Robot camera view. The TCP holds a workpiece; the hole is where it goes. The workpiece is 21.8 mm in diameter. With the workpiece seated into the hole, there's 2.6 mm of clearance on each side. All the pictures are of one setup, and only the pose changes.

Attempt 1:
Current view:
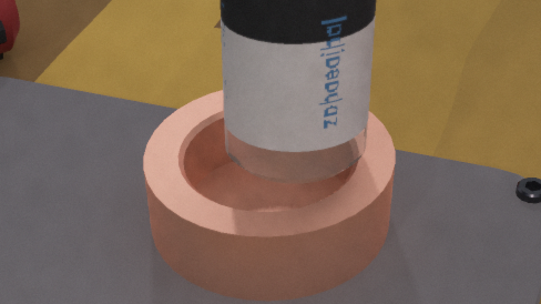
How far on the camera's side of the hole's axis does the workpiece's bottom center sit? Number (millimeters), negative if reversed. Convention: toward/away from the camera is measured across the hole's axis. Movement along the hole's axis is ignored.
2
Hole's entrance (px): (267, 153)

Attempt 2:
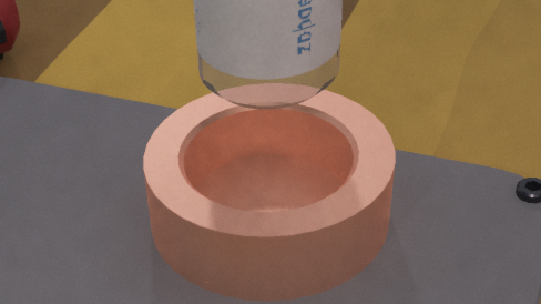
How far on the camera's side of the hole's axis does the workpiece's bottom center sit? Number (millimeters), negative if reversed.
-7
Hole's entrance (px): (267, 153)

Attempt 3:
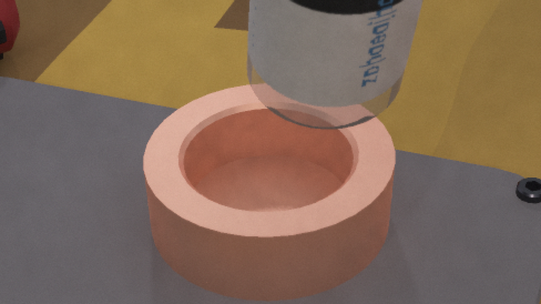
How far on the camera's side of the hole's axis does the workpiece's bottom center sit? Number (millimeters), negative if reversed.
6
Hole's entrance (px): (267, 153)

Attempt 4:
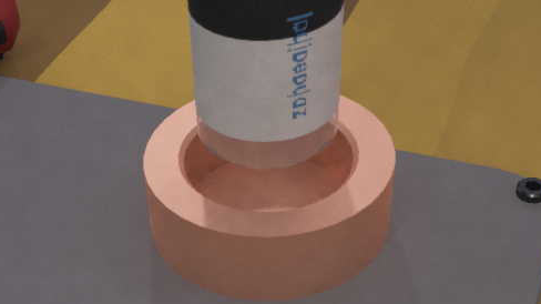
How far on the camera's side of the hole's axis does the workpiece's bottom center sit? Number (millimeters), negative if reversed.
0
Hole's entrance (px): (267, 153)

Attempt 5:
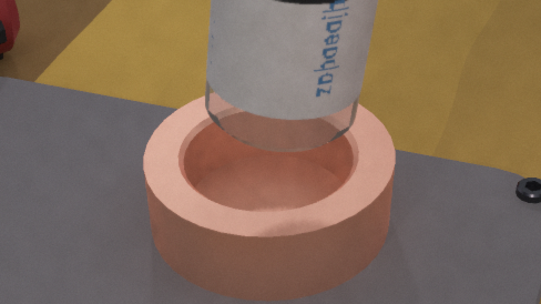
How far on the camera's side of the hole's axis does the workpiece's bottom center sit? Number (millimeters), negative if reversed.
7
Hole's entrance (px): (267, 153)

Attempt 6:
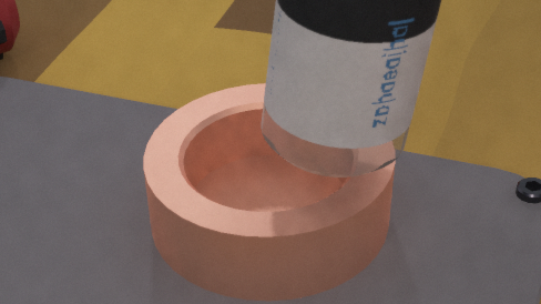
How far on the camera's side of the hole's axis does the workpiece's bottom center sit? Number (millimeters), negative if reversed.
4
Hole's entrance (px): (267, 153)
